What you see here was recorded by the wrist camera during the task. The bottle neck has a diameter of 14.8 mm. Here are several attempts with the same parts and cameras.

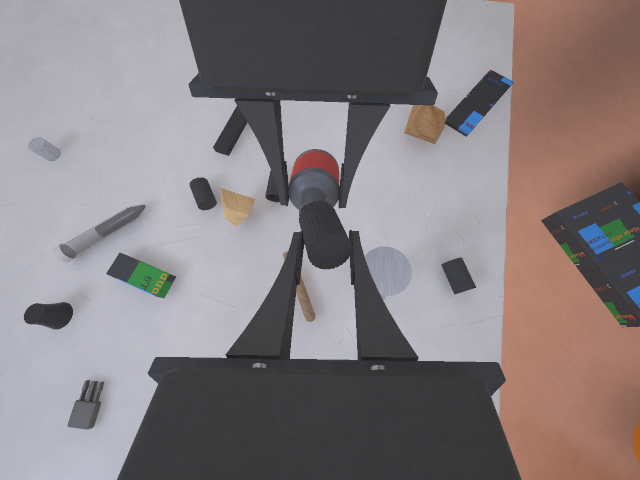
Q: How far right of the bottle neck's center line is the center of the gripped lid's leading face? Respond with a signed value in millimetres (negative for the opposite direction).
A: 3.5
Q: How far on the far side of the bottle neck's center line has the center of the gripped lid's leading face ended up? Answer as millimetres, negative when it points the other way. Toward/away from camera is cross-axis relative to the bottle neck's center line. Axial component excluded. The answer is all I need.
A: -3.2
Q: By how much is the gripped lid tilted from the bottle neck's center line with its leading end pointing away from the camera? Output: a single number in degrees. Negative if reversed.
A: 7
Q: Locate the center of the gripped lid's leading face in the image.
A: (317, 217)
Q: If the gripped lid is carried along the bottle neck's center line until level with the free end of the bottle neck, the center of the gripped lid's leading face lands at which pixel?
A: (318, 208)

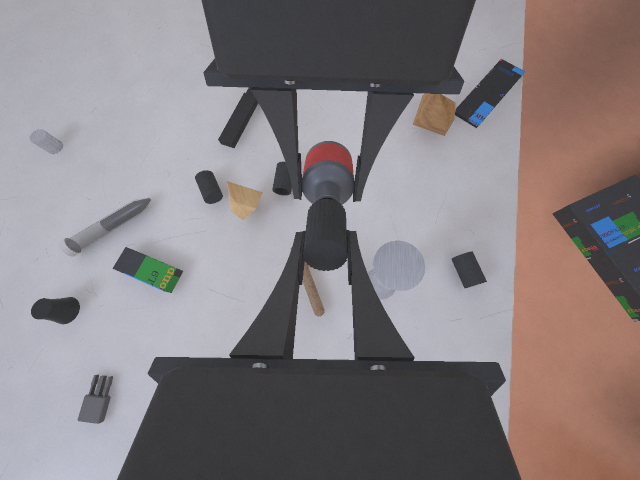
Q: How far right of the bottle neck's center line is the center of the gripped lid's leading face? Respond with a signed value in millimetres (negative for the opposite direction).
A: 0.0
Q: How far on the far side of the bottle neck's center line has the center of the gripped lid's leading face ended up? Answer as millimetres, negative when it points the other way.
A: 0.0
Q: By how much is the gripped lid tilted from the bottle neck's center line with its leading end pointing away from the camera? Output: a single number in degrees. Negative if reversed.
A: 0
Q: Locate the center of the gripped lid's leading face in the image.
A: (326, 214)
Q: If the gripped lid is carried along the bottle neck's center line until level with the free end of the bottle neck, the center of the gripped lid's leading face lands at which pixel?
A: (327, 206)

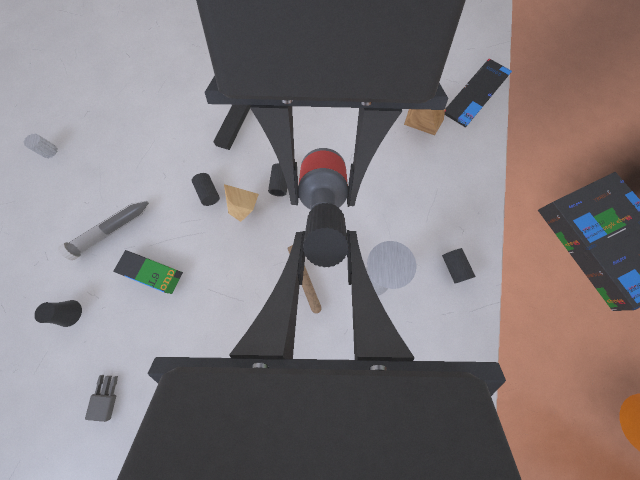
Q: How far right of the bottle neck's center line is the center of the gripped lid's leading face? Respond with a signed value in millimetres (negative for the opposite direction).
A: 1.8
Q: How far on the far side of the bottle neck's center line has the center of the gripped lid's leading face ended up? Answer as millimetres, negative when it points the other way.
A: -4.2
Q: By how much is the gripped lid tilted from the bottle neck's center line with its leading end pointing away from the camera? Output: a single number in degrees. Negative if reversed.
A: 17
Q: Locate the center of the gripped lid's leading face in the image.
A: (325, 220)
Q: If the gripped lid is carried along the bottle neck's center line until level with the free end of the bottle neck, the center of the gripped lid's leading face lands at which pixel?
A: (325, 206)

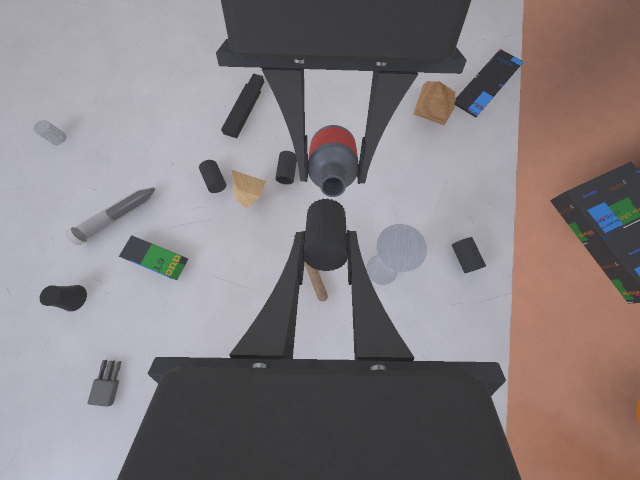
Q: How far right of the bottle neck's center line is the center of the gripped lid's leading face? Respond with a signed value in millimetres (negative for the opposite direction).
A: -3.6
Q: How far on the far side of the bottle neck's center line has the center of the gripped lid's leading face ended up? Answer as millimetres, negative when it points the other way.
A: 4.5
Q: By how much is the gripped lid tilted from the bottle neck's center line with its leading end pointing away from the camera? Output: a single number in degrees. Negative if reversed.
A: -1
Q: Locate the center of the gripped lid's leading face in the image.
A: (326, 214)
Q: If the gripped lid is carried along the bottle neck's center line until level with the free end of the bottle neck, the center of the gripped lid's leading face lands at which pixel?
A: (326, 193)

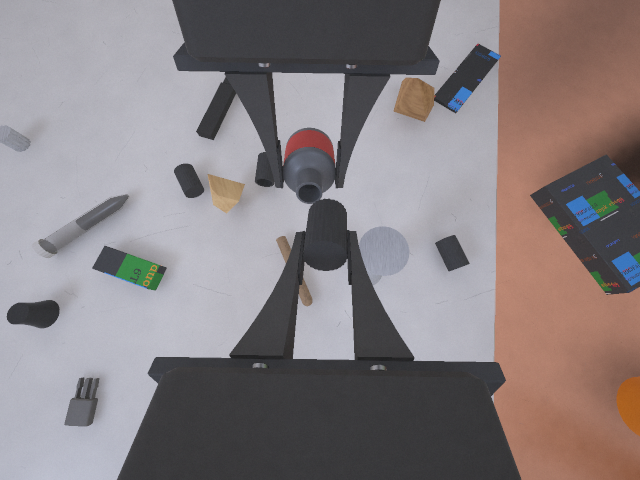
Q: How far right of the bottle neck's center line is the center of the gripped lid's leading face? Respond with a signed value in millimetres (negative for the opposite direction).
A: 9.7
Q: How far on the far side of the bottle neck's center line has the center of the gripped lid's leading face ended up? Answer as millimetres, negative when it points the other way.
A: 5.5
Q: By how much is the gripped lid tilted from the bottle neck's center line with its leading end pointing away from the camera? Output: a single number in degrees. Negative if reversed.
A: 0
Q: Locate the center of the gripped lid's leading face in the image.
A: (327, 214)
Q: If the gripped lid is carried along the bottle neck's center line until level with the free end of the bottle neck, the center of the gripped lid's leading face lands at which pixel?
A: (326, 201)
